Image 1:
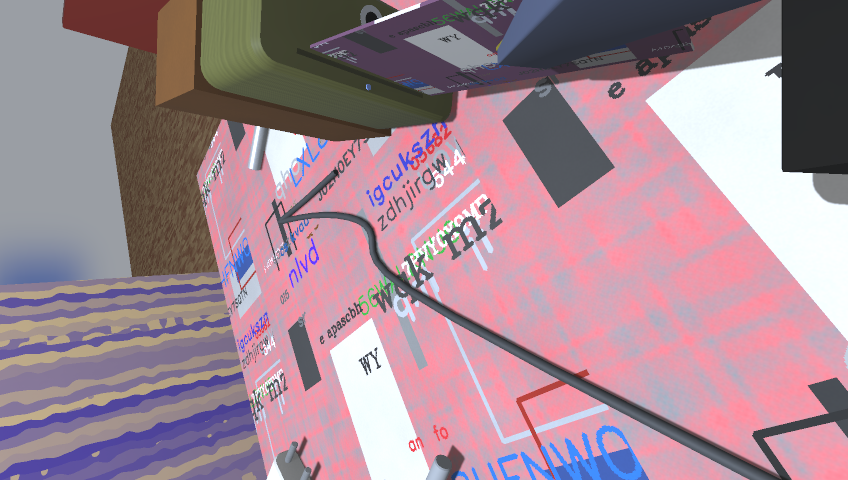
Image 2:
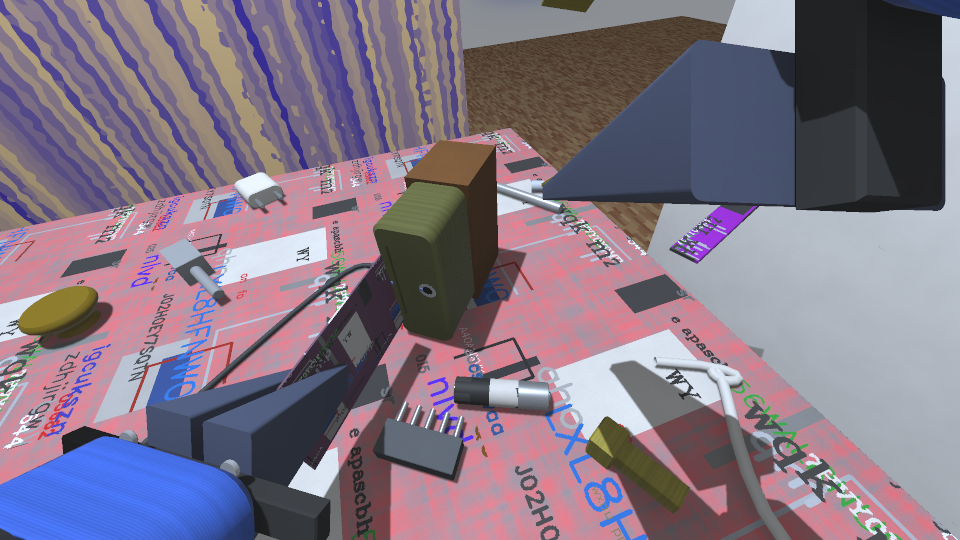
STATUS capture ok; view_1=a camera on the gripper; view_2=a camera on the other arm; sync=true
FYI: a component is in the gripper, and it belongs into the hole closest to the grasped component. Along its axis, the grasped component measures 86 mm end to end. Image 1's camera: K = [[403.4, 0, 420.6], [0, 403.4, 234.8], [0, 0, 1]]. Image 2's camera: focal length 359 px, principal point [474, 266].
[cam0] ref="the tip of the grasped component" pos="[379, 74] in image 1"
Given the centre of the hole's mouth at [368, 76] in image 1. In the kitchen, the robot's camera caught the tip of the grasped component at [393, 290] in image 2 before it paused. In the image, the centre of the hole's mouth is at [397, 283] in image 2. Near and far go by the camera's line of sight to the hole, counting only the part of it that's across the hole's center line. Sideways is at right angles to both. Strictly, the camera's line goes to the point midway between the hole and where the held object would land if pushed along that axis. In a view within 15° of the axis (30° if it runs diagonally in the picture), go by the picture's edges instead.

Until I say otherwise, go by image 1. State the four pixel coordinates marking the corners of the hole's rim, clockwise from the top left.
[299, 48], [422, 93], [421, 97], [298, 54]
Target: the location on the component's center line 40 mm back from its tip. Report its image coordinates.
[477, 50]
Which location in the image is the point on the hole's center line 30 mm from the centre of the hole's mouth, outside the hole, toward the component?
[432, 59]
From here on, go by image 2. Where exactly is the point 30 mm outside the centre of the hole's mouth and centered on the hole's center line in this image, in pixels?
[368, 325]
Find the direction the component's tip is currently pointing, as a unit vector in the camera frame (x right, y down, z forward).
[0.34, -0.68, 0.65]
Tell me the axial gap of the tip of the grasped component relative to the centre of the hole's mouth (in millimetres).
5.2 mm
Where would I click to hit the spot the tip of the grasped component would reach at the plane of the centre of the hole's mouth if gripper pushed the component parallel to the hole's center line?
[397, 284]
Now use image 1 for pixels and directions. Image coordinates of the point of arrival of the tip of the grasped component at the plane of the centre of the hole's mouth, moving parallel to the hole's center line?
[369, 76]
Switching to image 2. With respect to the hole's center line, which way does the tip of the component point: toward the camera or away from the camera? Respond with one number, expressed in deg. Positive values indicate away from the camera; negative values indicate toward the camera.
-1
